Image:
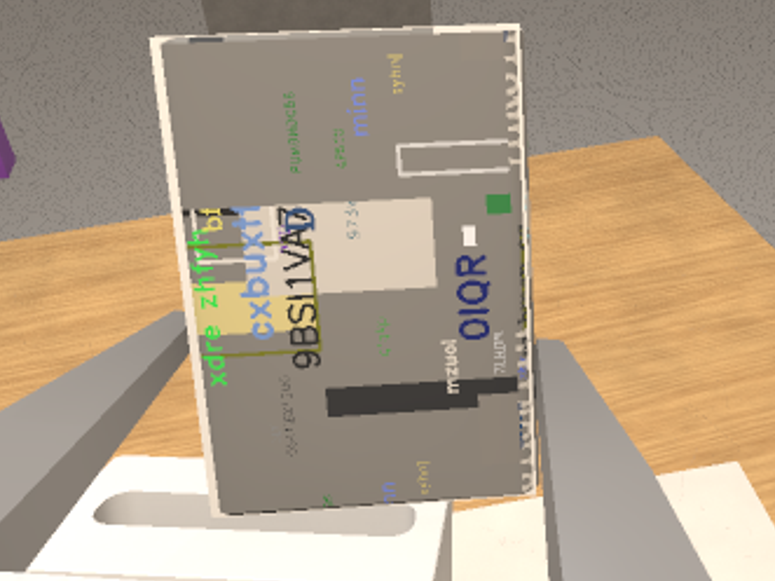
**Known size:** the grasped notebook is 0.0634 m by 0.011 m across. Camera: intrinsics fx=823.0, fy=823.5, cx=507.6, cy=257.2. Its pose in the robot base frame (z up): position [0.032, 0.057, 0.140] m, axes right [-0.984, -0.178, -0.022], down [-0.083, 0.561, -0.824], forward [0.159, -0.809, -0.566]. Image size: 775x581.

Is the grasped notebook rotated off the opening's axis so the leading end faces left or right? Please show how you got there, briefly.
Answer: Leading end at x=380, y=494
50 mm back along its center line: x=360, y=248
If it were straight, that would be at x=376, y=252
The difference has a component of 13.8 px left
At about 5.5 px/mm, that's 13.8 / 5.5 = 2.5 mm
Its back end leans asin(2.5 / 50) = 3° that way, so its leading end points right
Final answer: Right
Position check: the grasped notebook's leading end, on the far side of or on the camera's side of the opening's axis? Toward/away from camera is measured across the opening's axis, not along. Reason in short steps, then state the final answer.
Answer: Leading end at x=380, y=494, opening at x=256, y=513
Gap along the axis ≈ 5.3 mm
Pushed straight in, it lands at x=381, y=518
Its miss has a component of 19.1 px towards the camera
Scale that way ≈ 2.83 px/mm
Offset = 19.1 / 2.83 = 6.7 mm
Final answer: Camera's side
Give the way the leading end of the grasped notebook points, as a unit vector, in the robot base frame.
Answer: [-0.09, 0.36, -0.93]
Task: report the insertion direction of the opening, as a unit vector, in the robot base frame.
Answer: [-0.01, 0.32, -0.95]
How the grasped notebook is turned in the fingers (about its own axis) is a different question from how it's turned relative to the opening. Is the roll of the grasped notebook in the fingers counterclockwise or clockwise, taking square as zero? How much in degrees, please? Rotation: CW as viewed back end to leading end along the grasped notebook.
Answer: Counterclockwise, 3°
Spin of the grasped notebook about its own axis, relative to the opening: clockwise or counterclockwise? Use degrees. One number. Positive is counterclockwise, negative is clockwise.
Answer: 6
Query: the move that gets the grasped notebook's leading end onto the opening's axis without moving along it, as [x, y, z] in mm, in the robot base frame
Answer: [24.9, 3.6, 1.0]
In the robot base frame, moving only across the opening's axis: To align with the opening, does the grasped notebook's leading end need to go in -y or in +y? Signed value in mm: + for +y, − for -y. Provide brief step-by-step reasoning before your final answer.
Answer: Move right ≈ -24.3 mm, along [-0.91, -0.39, -0.12]
Move away from the camera ≈ 6.7 mm, along [0.41, -0.87, -0.29]
y: -24.3 × -0.39 + 6.7 × -0.87 = 3.6 mm
Final answer: 3.6
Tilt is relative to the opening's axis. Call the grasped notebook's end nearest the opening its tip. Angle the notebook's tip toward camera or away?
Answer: away
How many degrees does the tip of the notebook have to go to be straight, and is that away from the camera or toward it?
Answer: 4°, away from the camera
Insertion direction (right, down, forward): [-0.03, 0.96, 0.28]
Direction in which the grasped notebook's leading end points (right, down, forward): [0.04, 0.98, 0.22]
